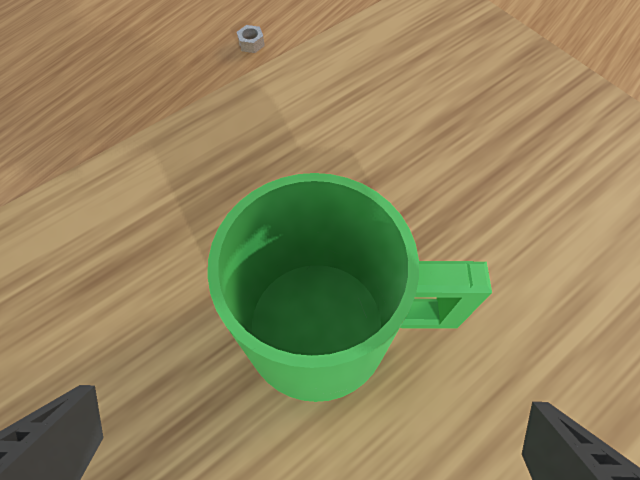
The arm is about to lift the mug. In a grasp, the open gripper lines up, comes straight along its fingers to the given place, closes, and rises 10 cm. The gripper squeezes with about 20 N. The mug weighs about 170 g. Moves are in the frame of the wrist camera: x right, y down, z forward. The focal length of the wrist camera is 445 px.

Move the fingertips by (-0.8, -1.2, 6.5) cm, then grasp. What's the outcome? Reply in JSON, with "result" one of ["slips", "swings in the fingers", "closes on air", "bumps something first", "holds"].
{"result": "holds"}

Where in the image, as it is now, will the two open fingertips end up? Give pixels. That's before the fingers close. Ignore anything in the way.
(164, 315) and (426, 324)
